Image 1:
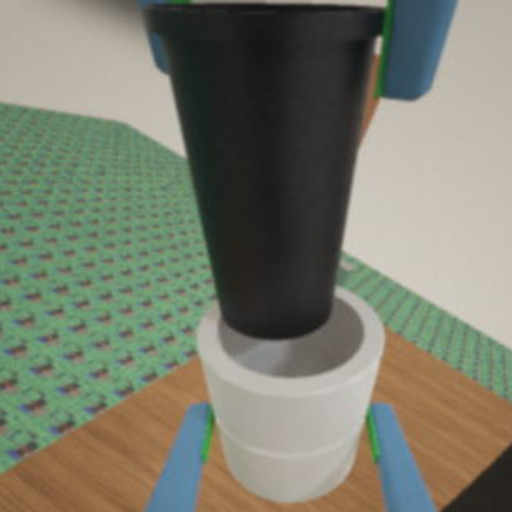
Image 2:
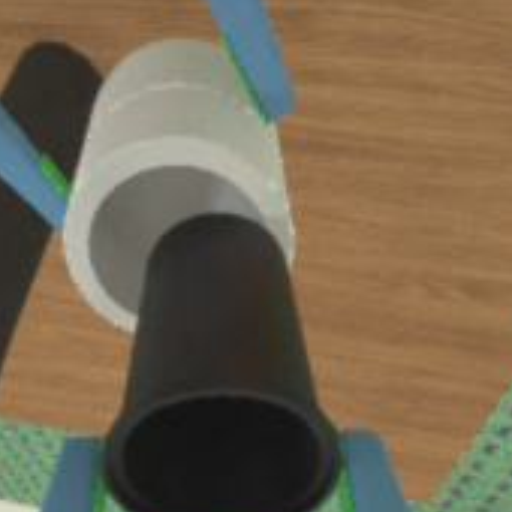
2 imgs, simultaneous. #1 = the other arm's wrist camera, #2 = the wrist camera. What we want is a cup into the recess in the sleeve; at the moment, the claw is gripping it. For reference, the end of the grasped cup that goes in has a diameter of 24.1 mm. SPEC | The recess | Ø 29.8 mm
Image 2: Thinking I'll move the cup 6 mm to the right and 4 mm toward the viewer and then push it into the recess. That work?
Not yet. That move goes the wrong way. Shift the cup 6 mm to the left and 4 mm toward the viewer. Then slide it straight in.
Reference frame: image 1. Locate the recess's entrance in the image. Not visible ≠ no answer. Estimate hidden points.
(290,326)
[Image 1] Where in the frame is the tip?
(276,304)
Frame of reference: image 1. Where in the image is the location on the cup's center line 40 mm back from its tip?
(269,38)
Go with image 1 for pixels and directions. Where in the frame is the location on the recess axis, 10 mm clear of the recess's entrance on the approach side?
(291,280)
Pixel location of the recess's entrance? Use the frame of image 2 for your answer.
(179,254)
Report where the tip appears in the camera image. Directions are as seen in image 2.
(217,278)
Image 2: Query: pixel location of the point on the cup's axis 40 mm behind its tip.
(221,459)
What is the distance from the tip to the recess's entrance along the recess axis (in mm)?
0 mm
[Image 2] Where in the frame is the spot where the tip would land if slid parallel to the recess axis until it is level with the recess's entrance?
(217,277)
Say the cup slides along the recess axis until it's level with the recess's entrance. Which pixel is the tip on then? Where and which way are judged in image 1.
(276,305)
